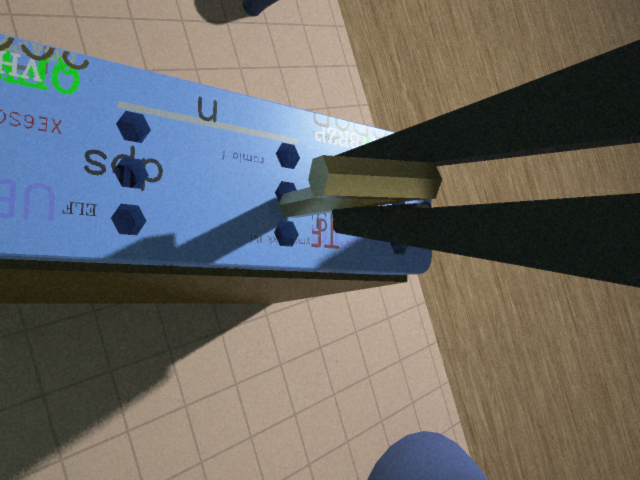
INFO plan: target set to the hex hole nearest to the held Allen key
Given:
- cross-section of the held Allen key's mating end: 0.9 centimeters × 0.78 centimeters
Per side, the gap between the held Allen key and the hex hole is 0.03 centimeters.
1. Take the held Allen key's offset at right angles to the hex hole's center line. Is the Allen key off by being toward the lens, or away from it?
Toward the lens, 1.4 mm.
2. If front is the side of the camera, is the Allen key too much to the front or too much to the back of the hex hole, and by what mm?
Too much to the front, 1.4 mm.
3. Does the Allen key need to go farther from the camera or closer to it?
Farther from the camera, by 1.4 mm.
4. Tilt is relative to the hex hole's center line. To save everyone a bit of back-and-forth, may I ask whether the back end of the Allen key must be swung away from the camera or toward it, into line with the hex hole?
Away
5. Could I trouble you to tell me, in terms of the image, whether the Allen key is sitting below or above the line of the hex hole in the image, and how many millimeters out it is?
Below, 3.8 mm
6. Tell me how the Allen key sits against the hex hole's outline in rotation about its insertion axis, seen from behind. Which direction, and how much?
Counterclockwise, 4.2 degrees
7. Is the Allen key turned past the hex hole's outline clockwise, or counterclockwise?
counterclockwise
